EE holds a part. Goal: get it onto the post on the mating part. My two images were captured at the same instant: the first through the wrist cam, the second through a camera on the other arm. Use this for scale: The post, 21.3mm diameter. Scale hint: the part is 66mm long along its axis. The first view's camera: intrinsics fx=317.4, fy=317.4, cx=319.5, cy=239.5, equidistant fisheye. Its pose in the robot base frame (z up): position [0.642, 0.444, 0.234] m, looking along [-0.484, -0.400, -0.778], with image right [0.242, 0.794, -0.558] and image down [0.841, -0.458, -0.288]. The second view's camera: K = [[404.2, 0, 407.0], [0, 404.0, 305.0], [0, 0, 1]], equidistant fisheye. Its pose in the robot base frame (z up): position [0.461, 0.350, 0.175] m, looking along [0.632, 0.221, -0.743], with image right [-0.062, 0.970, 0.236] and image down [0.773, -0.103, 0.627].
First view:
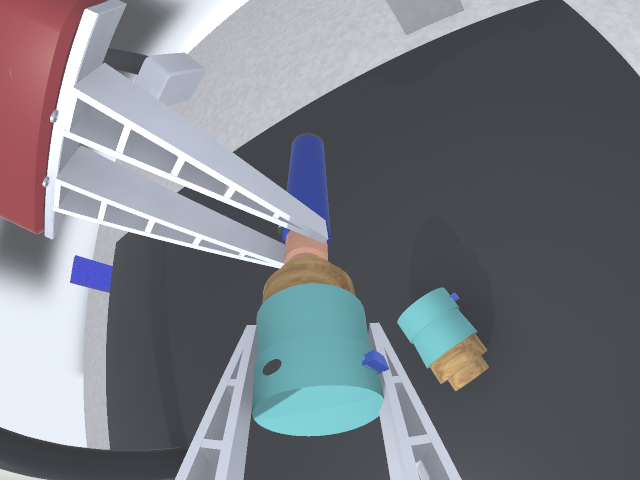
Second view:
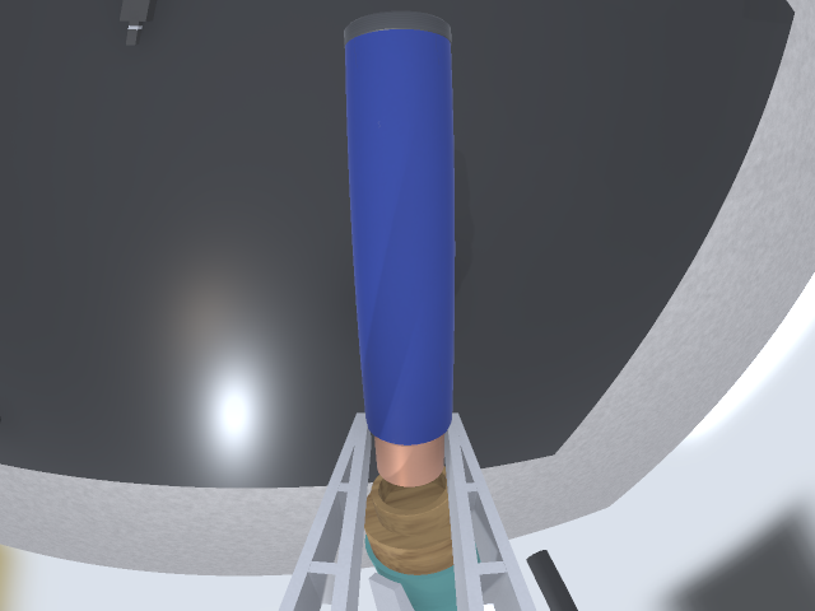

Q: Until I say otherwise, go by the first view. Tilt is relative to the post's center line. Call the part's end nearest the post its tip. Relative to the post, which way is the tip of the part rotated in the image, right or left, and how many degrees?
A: Left, 3 degrees
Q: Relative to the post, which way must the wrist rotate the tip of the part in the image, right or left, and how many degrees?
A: Right, 3 degrees
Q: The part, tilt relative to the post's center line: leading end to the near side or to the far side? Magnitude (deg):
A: far side, 7 degrees
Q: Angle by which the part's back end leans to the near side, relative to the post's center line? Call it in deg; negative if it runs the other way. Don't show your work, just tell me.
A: 7
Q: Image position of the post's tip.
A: (306, 265)
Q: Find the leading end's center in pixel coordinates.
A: (307, 279)
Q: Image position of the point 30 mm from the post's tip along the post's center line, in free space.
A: (305, 318)
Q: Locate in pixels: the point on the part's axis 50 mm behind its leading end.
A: (315, 375)
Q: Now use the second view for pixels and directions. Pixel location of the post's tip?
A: (410, 468)
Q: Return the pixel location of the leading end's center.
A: (412, 485)
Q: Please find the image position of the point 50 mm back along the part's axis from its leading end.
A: (430, 568)
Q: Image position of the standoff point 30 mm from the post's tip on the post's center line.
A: (412, 526)
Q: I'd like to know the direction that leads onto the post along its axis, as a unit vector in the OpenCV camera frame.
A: [-0.03, -0.95, -0.32]
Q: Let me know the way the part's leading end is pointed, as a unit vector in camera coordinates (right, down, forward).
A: [-0.16, -0.94, -0.29]
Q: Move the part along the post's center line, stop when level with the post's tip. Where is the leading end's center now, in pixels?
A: (411, 466)
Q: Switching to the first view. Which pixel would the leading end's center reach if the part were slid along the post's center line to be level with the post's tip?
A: (307, 265)
